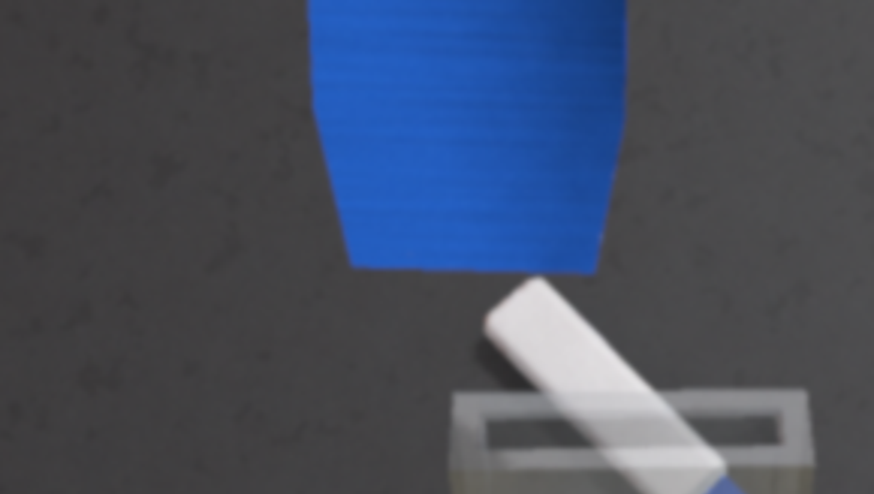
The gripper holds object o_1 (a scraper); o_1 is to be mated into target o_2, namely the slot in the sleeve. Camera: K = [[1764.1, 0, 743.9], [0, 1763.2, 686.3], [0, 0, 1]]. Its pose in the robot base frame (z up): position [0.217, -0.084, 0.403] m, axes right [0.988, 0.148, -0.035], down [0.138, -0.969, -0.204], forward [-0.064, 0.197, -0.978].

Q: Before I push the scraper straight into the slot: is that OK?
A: Not yet. Swing the scraper's rear end 4° to the left and 32° toward the viewer, pivoting on its tip. Twist it 2° anticlockwise, as seen from its rear end. Shift the scraper 8 mm to the right. Then push it straight in.
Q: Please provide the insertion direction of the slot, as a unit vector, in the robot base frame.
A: [0.00, -0.44, -0.90]
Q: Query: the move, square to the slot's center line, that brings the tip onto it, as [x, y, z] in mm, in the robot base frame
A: [8.0, 1.6, -0.8]
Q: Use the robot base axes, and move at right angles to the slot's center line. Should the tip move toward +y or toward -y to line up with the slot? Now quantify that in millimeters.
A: +y, 2 mm
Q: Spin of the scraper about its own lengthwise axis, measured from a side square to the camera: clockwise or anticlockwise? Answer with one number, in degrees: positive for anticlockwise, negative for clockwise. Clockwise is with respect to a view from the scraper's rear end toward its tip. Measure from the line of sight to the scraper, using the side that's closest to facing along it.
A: -6
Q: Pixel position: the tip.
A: (474, 269)
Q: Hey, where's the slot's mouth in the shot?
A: (631, 428)
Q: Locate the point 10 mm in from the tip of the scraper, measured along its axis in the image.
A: (470, 72)
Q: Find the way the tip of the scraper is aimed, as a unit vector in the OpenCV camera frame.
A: [-0.03, 0.94, 0.33]
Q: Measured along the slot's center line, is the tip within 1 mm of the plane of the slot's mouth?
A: no
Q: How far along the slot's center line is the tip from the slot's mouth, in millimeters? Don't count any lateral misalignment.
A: 12 mm
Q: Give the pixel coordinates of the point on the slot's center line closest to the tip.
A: (628, 266)
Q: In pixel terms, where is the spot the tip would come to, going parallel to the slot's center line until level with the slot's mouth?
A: (491, 432)
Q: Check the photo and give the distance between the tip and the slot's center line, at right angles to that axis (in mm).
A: 8 mm
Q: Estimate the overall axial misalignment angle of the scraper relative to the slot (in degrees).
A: 33°
